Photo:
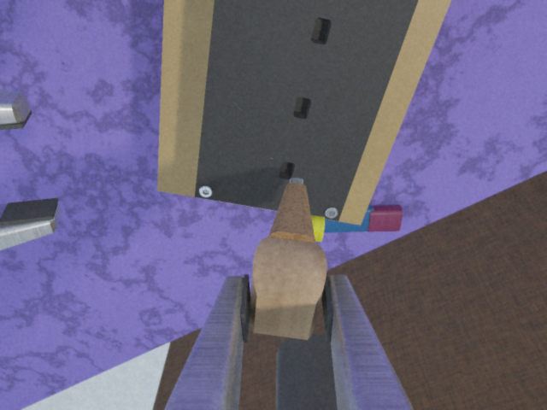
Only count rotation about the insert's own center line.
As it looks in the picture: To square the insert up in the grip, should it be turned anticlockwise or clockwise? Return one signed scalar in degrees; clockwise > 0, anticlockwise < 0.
-7
